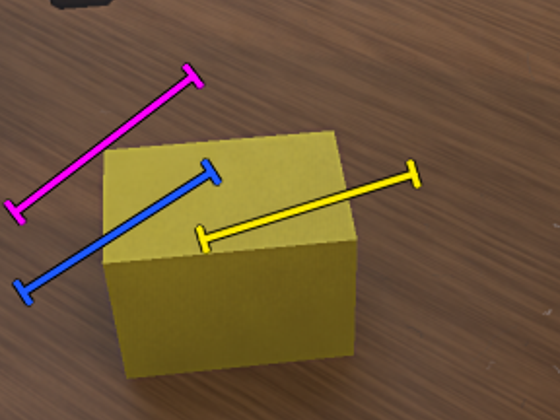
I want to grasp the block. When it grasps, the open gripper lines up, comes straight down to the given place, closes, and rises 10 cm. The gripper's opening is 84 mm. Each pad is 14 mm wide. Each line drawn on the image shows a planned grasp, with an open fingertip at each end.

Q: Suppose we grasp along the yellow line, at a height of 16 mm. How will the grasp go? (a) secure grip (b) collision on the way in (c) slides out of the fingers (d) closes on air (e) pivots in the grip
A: b
